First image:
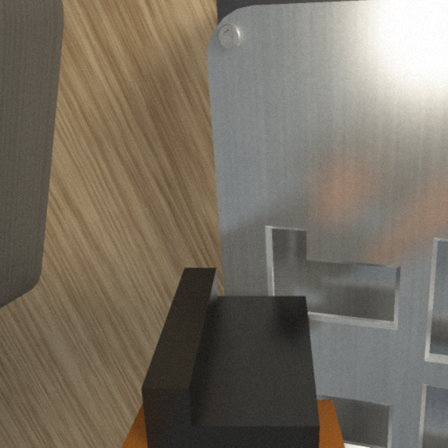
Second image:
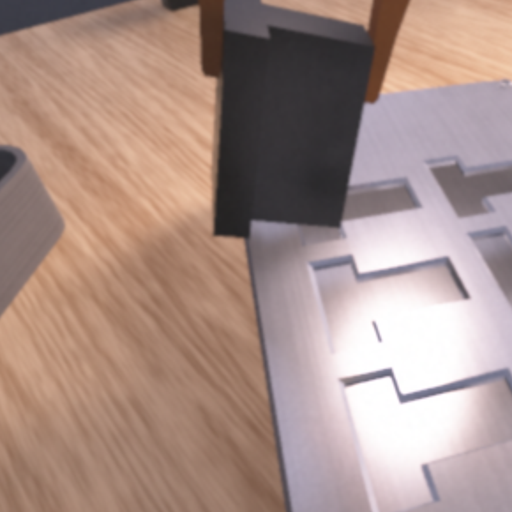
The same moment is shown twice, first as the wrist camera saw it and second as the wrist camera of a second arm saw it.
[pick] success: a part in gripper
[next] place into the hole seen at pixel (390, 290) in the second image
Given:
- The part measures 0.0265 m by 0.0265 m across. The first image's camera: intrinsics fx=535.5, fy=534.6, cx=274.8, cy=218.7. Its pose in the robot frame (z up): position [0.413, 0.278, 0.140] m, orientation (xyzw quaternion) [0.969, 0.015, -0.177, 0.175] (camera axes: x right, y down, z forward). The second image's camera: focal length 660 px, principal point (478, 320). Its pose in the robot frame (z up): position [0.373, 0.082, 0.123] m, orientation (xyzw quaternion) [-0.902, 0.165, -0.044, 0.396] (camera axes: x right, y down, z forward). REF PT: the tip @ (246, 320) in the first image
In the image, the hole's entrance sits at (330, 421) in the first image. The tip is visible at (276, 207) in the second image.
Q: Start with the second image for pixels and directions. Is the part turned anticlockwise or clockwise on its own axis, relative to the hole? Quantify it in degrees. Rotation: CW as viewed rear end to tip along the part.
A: clockwise, 2°
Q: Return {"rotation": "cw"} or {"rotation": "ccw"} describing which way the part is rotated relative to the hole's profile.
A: {"rotation": "cw"}
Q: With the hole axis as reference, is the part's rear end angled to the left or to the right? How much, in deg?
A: right, 16°
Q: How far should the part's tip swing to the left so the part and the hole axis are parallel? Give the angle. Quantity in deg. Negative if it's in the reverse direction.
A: -16
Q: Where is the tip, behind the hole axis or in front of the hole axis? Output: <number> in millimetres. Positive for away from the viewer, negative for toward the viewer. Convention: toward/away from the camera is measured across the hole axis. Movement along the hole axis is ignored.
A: +27.5
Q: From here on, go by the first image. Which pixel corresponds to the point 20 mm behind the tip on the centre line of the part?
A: (241, 376)
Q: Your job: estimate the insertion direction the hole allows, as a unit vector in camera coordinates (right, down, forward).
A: [0.28, -0.34, 0.90]
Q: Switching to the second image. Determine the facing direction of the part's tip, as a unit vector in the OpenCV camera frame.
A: [-0.28, 0.77, 0.58]
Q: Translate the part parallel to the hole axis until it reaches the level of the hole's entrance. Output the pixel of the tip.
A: (281, 228)
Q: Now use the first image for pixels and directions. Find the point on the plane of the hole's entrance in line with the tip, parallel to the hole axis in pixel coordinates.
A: (254, 308)
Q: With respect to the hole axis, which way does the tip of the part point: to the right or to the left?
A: left
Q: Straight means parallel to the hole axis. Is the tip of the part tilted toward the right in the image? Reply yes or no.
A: no
